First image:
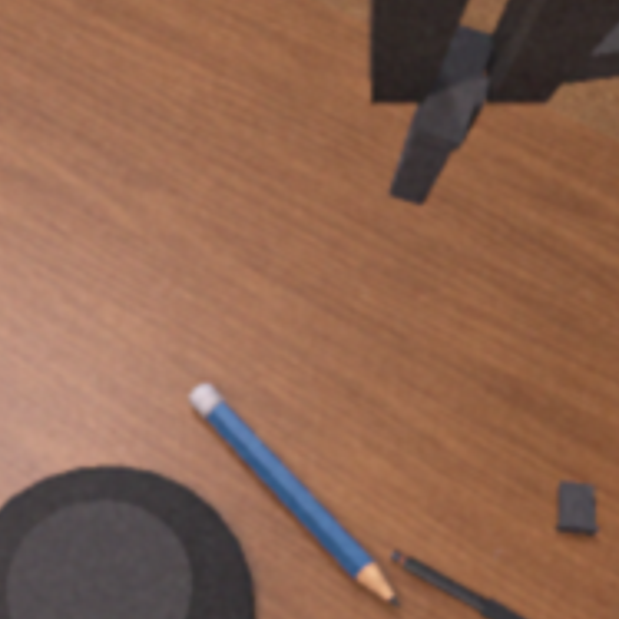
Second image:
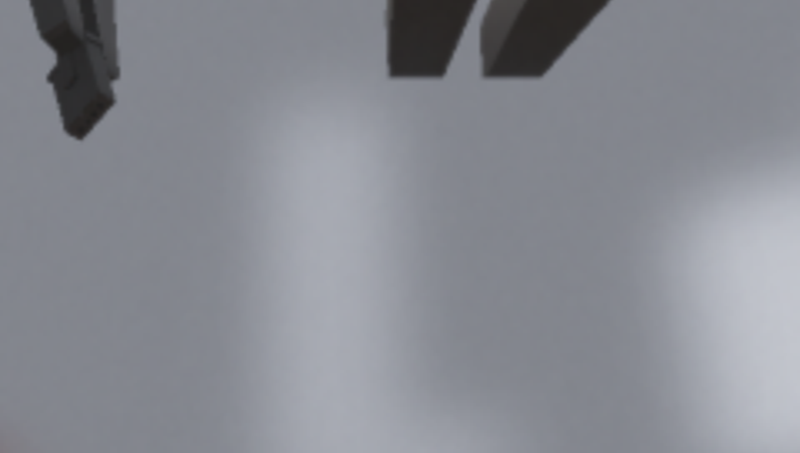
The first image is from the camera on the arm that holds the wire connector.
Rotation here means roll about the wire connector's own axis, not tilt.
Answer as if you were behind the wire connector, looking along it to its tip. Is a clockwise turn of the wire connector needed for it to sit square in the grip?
no
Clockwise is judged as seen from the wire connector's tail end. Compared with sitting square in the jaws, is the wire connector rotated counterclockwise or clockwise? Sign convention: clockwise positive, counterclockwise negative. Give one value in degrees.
18
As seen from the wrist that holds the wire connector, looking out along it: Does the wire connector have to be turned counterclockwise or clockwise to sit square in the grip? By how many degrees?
18° counterclockwise
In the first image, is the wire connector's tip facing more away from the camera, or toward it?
away
